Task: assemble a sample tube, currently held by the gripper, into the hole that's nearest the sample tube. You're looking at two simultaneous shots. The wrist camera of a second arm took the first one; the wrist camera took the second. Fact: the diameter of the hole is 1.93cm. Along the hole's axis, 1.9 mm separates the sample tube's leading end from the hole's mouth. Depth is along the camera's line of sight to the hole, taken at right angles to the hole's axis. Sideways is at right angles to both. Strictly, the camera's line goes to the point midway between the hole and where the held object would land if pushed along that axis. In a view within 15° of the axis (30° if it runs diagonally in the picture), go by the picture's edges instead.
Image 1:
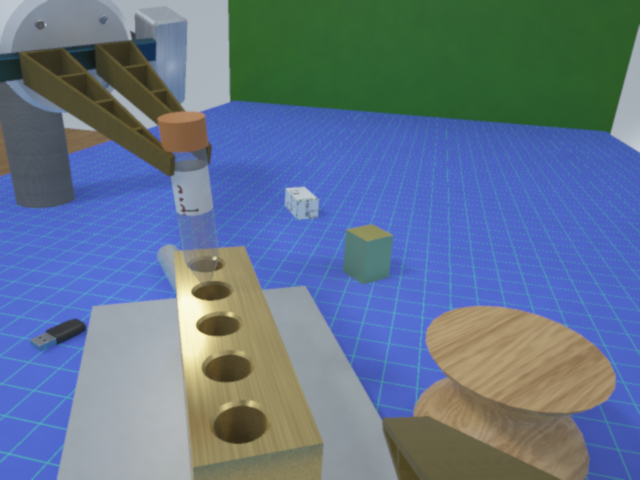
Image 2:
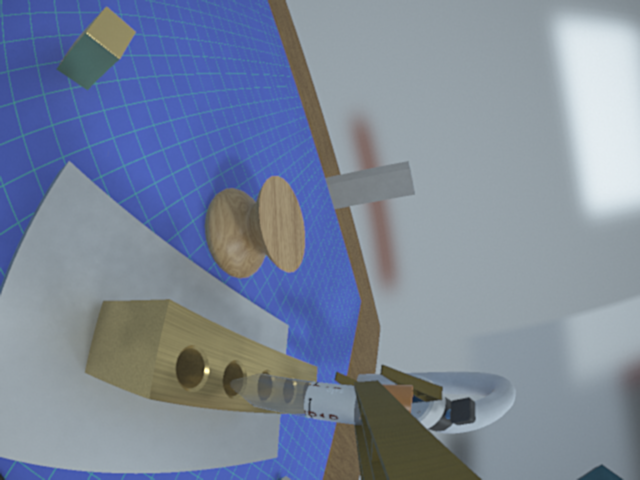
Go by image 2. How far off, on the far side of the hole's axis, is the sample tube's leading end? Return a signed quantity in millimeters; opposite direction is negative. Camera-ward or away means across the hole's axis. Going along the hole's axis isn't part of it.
-5
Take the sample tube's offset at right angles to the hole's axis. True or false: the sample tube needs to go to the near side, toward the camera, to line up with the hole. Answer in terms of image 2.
False
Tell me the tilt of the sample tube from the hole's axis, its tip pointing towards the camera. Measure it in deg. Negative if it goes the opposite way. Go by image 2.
3
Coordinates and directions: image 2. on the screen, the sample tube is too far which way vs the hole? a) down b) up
a
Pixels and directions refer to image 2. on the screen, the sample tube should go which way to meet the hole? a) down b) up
b
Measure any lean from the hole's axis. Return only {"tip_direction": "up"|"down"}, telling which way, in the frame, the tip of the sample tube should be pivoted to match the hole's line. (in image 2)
{"tip_direction": "down"}
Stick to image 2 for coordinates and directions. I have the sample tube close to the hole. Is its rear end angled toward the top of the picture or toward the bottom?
Bottom
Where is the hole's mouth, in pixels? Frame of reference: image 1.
[212, 290]
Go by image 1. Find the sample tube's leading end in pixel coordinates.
[205, 283]
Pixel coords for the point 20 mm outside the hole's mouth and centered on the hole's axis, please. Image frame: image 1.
[211, 256]
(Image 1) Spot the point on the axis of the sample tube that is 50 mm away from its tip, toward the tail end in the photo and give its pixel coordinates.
[193, 197]
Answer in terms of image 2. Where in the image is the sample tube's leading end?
[232, 384]
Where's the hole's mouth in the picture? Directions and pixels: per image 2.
[235, 379]
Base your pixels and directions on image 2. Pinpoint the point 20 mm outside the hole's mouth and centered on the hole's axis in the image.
[266, 382]
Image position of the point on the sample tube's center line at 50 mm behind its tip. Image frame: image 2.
[323, 401]
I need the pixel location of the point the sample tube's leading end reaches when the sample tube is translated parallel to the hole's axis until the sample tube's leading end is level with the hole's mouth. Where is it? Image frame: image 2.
[230, 383]
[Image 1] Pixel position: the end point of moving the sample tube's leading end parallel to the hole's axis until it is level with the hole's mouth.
[206, 287]
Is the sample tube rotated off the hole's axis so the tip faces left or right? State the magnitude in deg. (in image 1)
Right, 5°
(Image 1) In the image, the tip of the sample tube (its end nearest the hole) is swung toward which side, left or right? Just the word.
right
